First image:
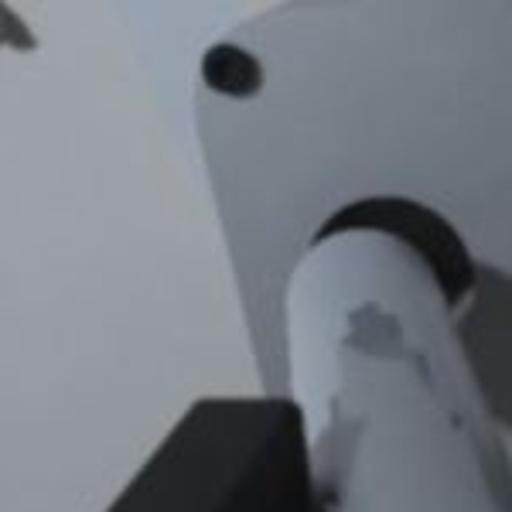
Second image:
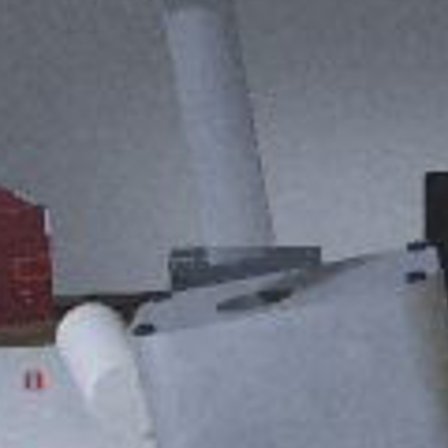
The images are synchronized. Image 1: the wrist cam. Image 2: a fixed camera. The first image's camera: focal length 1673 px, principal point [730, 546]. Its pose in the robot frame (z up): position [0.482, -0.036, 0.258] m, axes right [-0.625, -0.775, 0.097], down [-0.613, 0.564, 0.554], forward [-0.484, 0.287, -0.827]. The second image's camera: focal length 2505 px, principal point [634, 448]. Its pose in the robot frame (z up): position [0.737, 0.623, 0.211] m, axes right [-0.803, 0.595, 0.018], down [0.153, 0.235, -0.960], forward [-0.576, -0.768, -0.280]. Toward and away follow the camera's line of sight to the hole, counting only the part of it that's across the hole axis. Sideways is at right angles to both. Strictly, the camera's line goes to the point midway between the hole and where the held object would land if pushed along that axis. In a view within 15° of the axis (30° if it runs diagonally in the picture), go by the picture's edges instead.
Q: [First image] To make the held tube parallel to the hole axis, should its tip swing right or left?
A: right
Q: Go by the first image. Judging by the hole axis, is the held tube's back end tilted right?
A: yes
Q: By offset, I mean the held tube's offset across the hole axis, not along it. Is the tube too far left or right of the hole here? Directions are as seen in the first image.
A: left
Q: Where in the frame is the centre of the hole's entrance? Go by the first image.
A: [390, 279]
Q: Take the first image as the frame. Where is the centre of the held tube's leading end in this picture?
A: [364, 302]
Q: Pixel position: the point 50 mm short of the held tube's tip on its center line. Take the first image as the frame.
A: [395, 434]
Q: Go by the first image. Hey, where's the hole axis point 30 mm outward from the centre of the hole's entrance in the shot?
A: [359, 343]
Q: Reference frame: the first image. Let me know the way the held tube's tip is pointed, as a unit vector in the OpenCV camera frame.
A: [-0.25, -0.38, 0.89]
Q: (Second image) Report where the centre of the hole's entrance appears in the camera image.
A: [254, 300]
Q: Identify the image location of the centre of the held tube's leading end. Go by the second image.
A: [243, 260]
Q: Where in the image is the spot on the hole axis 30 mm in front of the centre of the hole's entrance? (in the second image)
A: [229, 191]
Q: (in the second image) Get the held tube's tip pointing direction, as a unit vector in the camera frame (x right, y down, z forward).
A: [0.16, 0.98, 0.11]
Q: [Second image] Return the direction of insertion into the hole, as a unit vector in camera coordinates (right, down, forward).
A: [0.18, 0.94, 0.29]
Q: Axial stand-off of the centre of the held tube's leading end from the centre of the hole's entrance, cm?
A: 1.16 cm
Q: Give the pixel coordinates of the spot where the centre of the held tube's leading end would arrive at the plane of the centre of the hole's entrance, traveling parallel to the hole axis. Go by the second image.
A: [253, 302]
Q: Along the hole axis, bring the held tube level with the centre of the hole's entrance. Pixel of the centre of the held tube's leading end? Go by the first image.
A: [376, 279]
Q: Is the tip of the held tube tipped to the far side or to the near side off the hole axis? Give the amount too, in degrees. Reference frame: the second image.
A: near side, 10°
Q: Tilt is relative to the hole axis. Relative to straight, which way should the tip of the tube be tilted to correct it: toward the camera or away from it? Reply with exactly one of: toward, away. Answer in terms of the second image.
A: away
